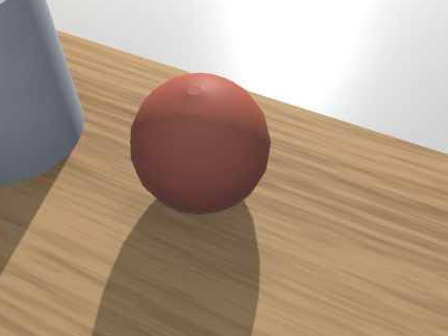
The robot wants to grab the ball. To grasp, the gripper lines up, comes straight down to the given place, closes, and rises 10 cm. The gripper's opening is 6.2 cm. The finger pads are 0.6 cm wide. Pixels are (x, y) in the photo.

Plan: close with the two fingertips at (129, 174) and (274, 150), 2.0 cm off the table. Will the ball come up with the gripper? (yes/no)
yes
